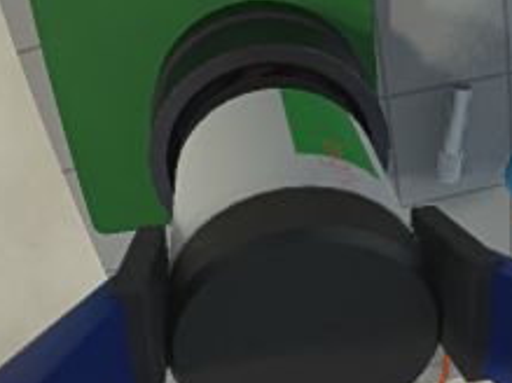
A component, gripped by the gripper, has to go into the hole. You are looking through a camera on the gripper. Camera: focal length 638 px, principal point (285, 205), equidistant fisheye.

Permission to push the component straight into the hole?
Yes. It's lined up and straight, so guide it straight in.
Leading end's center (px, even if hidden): (273, 162)
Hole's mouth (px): (270, 161)
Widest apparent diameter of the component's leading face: 175 px
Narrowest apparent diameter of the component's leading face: 154 px
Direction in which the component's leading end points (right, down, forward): [-0.10, -0.52, 0.85]
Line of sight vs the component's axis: 28.1°
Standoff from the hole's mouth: 1.6 mm
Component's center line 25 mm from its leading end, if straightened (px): (281, 206)
